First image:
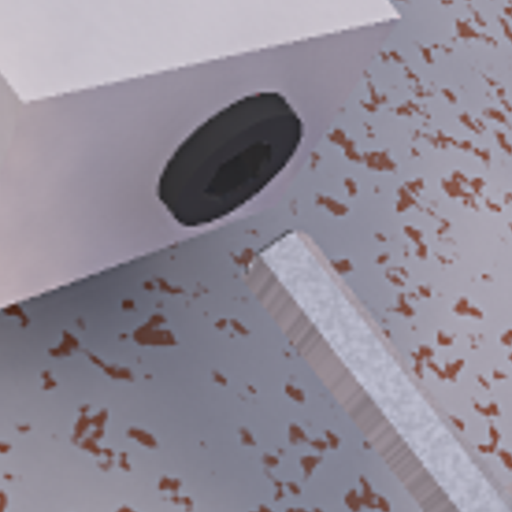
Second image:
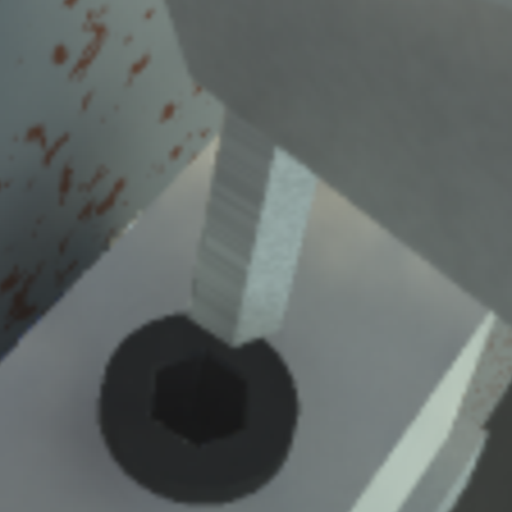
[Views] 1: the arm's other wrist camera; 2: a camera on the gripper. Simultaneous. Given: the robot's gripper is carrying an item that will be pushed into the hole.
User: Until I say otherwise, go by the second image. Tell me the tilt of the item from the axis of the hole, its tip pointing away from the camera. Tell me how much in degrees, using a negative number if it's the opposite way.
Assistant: 1
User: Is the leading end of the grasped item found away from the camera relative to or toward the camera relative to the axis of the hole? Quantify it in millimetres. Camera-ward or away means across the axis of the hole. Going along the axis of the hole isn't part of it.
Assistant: 2.6 mm away
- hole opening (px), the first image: (239,172)
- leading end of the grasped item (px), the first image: (272,252)
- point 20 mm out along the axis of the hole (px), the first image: (373,348)
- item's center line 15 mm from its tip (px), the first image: (375,384)
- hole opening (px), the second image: (200,396)
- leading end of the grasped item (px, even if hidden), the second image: (235,306)
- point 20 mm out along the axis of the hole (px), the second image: (237,225)
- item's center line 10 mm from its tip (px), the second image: (253,219)
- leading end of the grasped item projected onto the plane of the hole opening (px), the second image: (220,370)
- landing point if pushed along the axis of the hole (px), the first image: (217,180)
